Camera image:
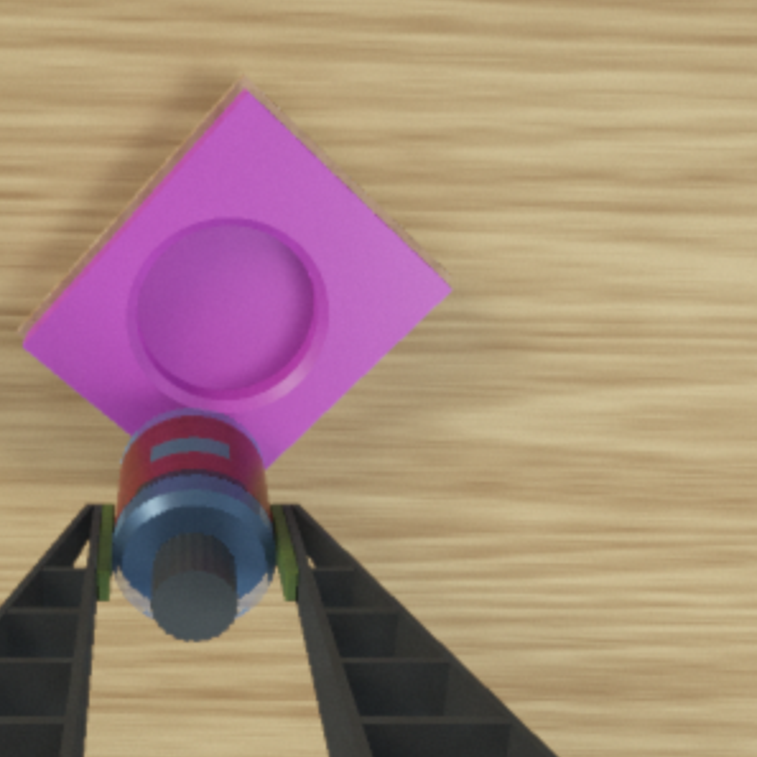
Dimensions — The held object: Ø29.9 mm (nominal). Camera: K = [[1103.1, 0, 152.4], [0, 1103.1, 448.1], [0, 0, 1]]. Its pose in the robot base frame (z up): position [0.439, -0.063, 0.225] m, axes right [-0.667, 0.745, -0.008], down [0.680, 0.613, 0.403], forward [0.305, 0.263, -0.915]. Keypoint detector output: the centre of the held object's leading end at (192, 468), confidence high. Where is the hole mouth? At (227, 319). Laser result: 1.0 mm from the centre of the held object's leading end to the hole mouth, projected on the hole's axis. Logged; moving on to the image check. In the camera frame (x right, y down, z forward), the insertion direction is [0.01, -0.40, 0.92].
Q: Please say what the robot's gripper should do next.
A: Swing the held object's tail end 4 deg closer to the camera, pivoting on its leading end. Shift the held object 10.4 mm right and 31.1 mm closer to the camera. Then guide it straight in.
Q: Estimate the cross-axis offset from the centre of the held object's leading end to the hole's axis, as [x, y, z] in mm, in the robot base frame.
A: [-28.3, -16.5, 0.0]
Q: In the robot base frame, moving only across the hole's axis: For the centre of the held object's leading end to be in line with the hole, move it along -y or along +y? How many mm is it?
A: 16.5 mm -y
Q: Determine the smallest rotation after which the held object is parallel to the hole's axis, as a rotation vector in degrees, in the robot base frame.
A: [2, -3, 0]
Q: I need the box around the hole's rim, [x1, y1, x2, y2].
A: [136, 228, 318, 403]
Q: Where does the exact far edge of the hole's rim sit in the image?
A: (235, 403)
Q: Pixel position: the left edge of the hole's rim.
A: (136, 329)
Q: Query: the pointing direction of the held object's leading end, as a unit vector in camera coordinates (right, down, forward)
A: [0.02, -0.46, 0.89]
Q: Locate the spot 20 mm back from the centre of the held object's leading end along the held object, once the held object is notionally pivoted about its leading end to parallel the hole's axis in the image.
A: (194, 511)
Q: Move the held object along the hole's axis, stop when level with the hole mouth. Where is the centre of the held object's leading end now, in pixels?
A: (192, 466)
